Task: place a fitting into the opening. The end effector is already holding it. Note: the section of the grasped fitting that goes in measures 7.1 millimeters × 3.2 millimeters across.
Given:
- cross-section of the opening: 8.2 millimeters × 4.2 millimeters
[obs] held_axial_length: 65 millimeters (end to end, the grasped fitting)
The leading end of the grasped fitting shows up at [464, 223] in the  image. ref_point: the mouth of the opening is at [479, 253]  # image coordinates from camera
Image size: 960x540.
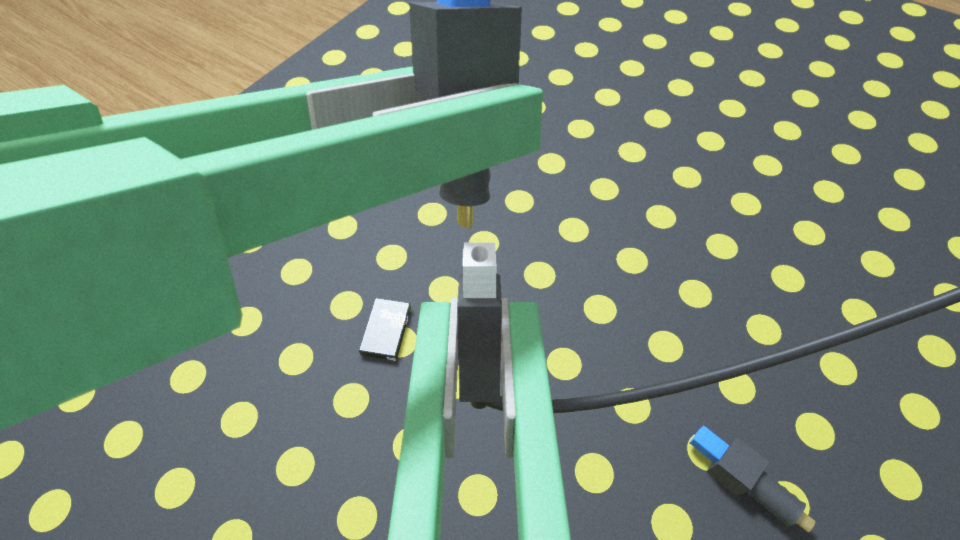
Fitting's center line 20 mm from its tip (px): [464, 146]
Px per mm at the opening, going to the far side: 2.0
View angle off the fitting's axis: 65°
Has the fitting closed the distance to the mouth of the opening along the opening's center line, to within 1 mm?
No
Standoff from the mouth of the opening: 2.8 mm
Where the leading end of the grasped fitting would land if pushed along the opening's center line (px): [465, 233]
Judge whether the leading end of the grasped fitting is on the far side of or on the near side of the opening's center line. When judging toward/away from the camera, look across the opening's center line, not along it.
Far side
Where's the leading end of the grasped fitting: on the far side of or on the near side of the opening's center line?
Far side
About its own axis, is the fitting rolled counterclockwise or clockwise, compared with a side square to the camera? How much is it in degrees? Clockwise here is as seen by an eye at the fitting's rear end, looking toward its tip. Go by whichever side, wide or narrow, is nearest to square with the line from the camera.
21° counterclockwise
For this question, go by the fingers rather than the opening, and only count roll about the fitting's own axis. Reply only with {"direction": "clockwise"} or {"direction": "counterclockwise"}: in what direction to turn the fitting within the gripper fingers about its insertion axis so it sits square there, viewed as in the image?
{"direction": "counterclockwise"}
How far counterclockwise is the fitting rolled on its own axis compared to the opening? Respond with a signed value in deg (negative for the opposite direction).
22
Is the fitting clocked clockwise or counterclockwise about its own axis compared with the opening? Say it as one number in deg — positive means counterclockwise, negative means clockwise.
22
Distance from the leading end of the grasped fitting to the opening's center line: 11.8 mm
